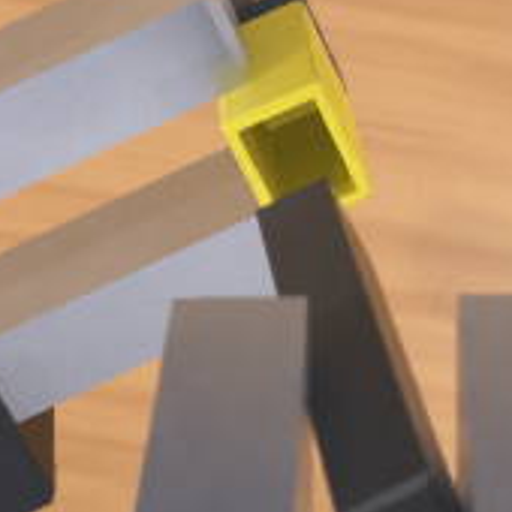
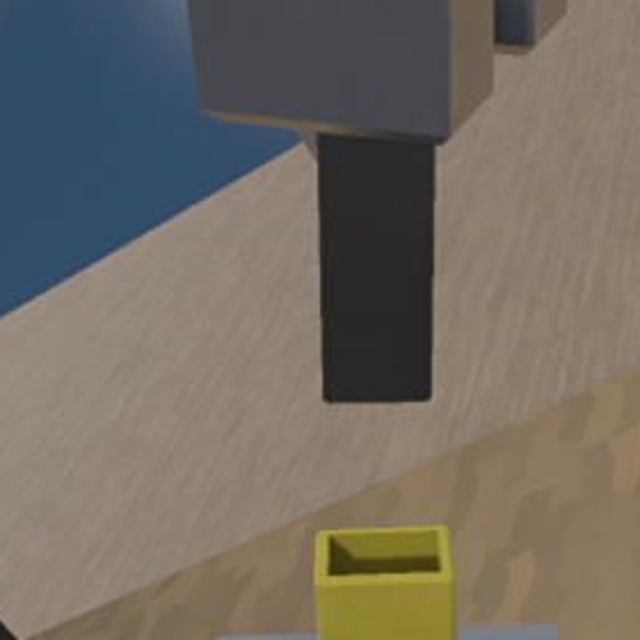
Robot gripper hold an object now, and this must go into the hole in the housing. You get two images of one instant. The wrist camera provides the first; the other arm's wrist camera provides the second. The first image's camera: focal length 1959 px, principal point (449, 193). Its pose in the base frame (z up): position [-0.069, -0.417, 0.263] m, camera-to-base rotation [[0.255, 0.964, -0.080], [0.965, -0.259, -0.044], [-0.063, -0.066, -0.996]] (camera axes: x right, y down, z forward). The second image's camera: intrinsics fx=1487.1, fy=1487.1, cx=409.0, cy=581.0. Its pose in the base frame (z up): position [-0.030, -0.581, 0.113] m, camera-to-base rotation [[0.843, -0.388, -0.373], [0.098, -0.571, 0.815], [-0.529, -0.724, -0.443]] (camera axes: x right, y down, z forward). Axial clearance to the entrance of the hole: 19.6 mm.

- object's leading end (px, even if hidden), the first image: (313, 233)
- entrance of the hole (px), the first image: (298, 161)
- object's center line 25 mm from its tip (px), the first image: (350, 350)
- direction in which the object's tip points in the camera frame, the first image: [-0.20, -0.42, 0.89]
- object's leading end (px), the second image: (375, 391)
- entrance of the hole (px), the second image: (383, 552)
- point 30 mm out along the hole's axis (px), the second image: (374, 299)
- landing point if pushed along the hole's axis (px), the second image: (381, 551)
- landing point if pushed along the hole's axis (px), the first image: (299, 159)
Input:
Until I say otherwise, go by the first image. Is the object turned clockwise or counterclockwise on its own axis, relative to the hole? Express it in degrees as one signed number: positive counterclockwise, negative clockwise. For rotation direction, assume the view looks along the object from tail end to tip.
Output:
+2
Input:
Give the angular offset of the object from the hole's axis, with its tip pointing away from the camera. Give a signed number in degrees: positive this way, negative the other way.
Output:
-1
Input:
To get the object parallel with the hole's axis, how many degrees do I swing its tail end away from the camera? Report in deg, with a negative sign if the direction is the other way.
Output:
-1
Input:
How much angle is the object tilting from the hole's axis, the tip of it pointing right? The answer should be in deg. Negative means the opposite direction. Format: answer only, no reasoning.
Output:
-3
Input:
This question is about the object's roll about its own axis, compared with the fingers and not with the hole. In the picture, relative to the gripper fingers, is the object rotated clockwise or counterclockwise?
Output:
It's rotated counterclockwise.
